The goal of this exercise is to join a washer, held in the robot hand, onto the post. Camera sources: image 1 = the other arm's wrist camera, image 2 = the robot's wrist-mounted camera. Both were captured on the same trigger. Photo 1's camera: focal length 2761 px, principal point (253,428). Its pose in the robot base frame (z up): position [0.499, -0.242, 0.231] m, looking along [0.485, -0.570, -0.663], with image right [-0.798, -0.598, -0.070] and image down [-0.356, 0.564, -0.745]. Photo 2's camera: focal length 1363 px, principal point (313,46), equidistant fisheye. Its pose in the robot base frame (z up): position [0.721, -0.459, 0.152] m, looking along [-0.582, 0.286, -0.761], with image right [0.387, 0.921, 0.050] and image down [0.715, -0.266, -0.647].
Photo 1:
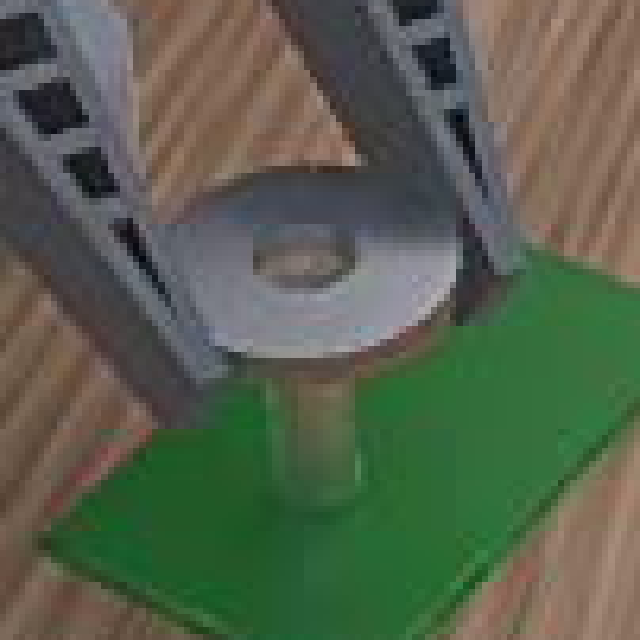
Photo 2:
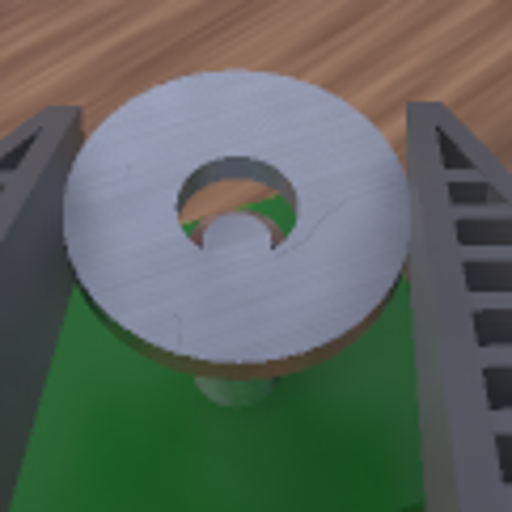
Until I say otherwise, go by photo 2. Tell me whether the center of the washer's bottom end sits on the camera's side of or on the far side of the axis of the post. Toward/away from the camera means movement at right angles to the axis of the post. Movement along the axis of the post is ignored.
Far side

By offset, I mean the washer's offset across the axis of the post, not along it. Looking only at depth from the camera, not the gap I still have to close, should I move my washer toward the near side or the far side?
Toward the near side.
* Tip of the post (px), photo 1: (303,291)
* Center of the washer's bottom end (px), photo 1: (306,285)
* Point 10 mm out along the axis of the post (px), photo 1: (298,220)
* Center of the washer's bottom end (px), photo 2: (237,228)
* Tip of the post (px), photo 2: (237,242)
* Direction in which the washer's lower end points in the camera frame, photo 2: [-0.05, 0.65, 0.76]
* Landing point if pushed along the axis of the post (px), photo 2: (237,235)
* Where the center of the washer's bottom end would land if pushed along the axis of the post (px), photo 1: (307,295)

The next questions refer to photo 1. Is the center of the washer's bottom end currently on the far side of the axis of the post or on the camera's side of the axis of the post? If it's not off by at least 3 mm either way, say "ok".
ok

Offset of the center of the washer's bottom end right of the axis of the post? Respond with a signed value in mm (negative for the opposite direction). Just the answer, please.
0
